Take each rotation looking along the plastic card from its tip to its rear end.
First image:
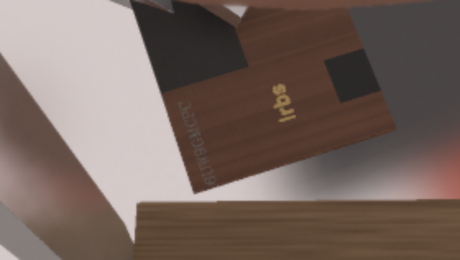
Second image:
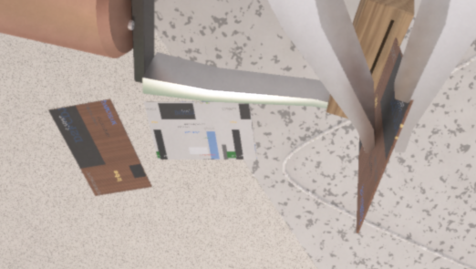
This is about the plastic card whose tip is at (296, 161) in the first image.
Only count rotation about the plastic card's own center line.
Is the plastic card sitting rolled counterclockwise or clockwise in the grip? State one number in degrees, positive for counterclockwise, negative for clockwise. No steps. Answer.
21

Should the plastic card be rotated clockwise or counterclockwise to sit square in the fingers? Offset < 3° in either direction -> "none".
clockwise
